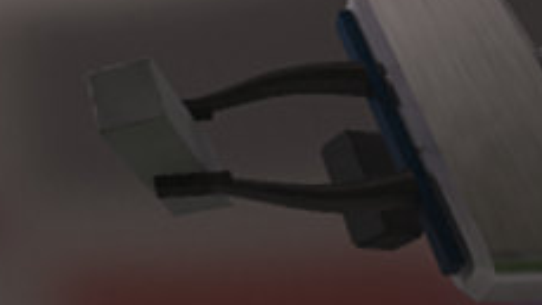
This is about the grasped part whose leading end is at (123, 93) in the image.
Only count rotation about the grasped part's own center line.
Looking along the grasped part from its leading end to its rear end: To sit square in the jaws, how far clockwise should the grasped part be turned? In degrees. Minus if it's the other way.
2

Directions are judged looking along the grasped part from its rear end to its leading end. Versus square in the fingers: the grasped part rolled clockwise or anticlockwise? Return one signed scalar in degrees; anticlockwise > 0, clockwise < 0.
-2

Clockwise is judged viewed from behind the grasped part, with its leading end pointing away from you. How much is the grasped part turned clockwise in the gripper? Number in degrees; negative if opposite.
2
